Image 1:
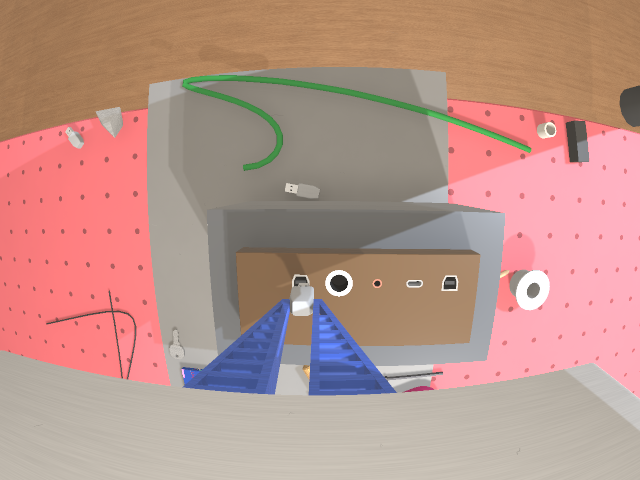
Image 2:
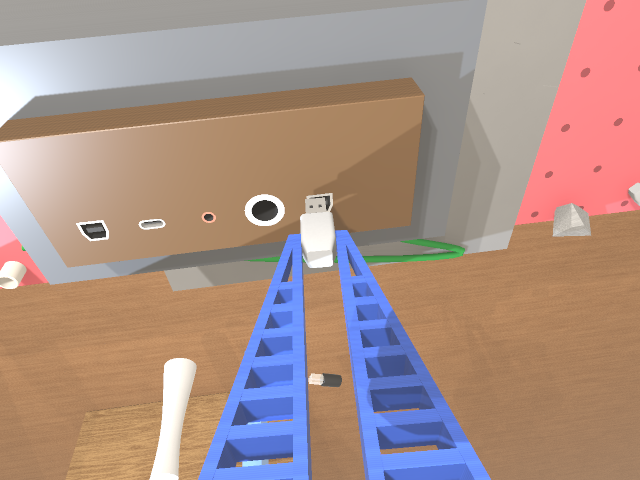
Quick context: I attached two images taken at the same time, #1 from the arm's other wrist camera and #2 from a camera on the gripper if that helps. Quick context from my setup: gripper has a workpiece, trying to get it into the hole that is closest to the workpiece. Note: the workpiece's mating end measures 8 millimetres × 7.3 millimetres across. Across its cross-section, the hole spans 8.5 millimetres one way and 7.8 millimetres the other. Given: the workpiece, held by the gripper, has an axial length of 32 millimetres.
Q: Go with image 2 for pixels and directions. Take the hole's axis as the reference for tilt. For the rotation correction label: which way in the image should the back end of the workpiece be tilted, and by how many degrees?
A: Right, 3°

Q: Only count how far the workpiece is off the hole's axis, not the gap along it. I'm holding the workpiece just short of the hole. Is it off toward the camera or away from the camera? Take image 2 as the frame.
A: It's off toward the camera.

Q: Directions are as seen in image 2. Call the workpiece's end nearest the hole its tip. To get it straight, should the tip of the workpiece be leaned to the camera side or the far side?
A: Lean it 2° to the camera side.

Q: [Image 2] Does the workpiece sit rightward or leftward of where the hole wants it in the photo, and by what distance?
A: Leftward, 2.0 mm

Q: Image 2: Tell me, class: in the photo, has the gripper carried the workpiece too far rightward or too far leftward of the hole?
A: It has carried it too far leftward.
